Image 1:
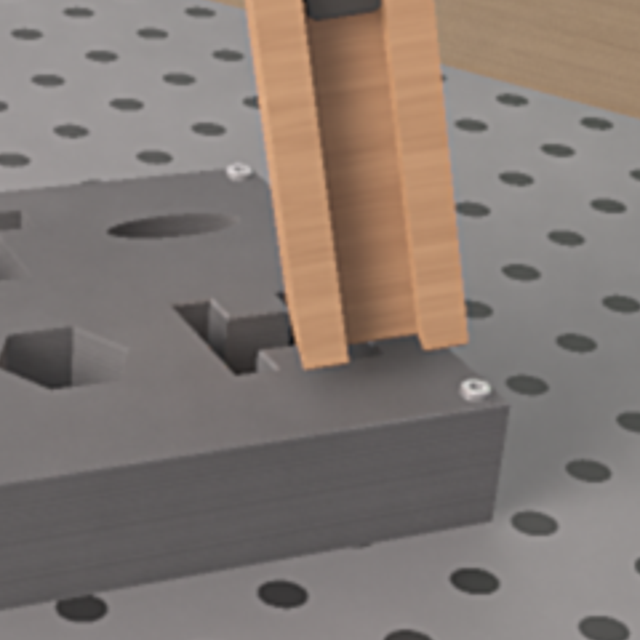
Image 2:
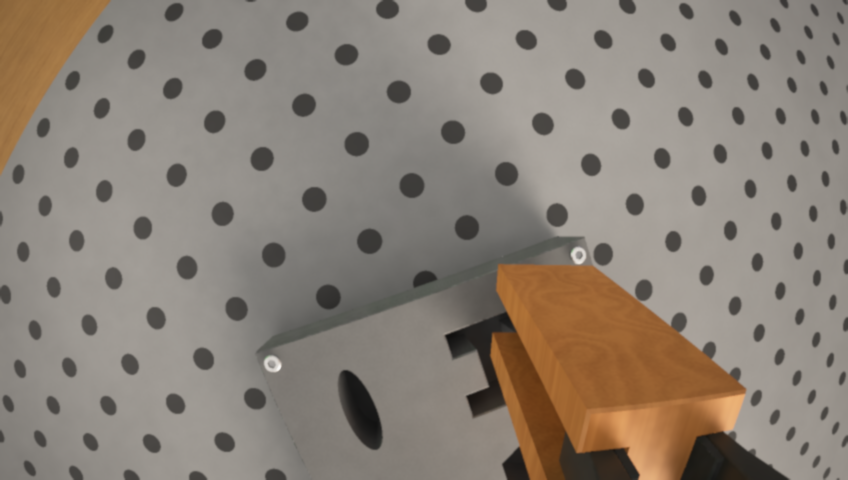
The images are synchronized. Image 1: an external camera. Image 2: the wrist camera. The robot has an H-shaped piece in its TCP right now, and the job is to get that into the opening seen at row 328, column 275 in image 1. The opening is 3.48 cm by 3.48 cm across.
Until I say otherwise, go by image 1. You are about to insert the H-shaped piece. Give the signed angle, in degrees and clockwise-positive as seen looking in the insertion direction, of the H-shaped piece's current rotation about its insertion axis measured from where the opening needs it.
+20°

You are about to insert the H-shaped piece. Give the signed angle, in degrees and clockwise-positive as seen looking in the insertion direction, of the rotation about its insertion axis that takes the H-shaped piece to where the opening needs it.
-20°

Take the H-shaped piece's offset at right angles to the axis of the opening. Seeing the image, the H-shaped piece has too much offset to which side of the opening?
The right

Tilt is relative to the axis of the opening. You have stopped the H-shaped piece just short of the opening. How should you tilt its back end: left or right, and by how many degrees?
Right, 13°

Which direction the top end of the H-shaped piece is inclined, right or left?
It is inclined to the left.

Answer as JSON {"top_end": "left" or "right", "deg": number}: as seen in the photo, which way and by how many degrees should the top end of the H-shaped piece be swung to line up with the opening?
{"top_end": "right", "deg": 13}

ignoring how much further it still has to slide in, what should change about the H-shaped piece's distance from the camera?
make it farther

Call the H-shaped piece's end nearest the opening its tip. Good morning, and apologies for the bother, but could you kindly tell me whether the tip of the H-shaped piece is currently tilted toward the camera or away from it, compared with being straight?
Toward

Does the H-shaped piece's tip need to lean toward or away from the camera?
It needs to lean away from the camera.

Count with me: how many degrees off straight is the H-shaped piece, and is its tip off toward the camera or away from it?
2 degrees, toward the camera.
